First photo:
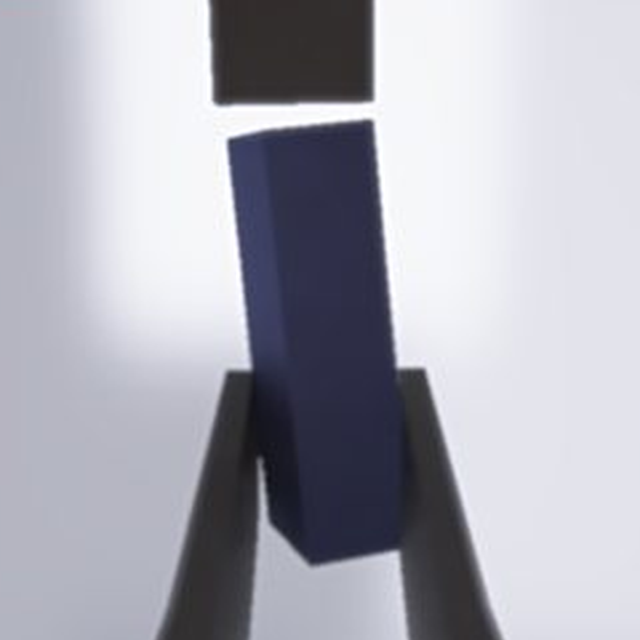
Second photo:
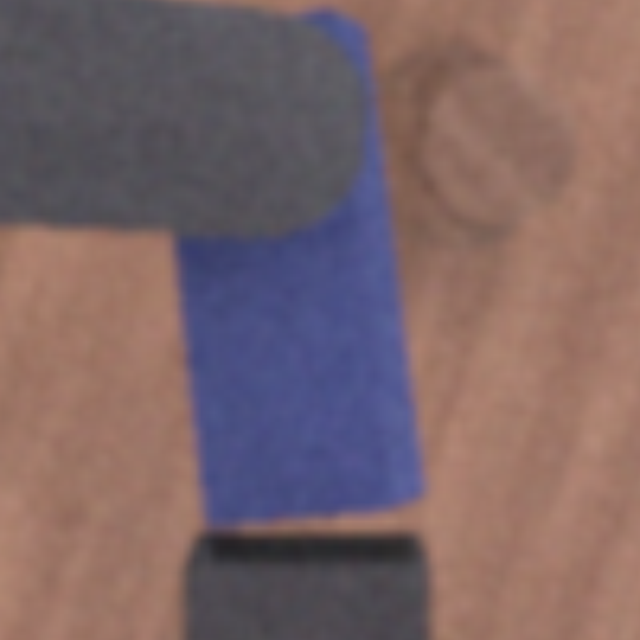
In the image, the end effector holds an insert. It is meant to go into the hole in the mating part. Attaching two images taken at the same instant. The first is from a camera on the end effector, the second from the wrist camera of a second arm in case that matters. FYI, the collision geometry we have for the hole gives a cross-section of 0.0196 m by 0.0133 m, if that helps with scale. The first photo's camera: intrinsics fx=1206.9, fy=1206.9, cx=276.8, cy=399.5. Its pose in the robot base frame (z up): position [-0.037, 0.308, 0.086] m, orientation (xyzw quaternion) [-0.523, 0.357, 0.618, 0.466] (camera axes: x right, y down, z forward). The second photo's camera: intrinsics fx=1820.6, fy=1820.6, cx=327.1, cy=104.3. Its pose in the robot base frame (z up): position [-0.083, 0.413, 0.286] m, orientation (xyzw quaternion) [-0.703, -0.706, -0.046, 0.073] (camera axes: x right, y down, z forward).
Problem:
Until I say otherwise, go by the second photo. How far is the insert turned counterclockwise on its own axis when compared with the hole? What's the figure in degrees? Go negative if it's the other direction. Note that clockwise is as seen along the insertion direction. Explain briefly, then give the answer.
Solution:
Across its tip, its midline runs from (227, 522) to (410, 503)
Matched to the hole, that would run from (221, 525) to (413, 501)
So it's rolled about 17° clockwise
Answer: -17

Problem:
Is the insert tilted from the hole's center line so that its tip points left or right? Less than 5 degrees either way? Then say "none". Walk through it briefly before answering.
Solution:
Tip at (317, 513)
20 mm back along its center line: (292, 305)
If it were straight, that would be at (317, 304)
The difference has a component of 25.3 px left
At about 10.31 px/mm, that's 25.3 / 10.31 = 2.5 mm
Its tail end leans asin(2.5 / 20) = 7° that way, so its tip points right
Answer: right

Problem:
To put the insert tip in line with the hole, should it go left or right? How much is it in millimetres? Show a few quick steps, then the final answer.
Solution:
Tip at (317, 513), hole at (307, 547)
Gap along the axis ≈ 3.3 mm
Pushed straight in, it lands at (317, 547)
Its miss has a component of 10.1 px right
Scale that way ≈ 10.41 px/mm
Offset = 10.1 / 10.41 = 1.0 mm
Answer: left, 1.0 mm

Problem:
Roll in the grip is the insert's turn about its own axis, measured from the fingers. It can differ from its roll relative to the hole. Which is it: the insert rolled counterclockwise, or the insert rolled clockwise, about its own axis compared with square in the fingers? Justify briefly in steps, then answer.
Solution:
Across its tip, its midline runs from (227, 522) to (410, 503)
Square in the fingers, that would run from (221, 525) to (413, 501)
So it's rolled about 17° clockwise
Answer: clockwise

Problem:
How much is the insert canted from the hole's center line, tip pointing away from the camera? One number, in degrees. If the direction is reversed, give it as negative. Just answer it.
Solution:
-5

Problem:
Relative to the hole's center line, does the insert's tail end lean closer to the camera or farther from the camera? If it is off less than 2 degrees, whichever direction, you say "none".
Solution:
farther
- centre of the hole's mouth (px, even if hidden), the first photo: (295, 97)
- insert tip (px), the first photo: (295, 127)
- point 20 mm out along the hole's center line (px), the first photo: (298, 277)
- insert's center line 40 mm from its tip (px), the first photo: (331, 476)
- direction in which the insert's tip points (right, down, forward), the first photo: [-0.11, -0.98, -0.19]
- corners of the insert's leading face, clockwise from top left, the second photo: (205, 530), (248, 514), (426, 496), (393, 511)
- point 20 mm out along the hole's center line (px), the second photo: (307, 338)
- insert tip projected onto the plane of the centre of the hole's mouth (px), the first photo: (294, 97)

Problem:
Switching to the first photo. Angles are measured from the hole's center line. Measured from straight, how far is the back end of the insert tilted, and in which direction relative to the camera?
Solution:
7°, toward the camera

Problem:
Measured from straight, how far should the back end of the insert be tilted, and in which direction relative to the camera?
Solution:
7°, away from the camera

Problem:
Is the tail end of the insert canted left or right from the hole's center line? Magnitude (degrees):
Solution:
right, 5 degrees

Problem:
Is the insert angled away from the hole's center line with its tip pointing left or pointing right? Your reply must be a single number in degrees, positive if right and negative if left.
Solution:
-5
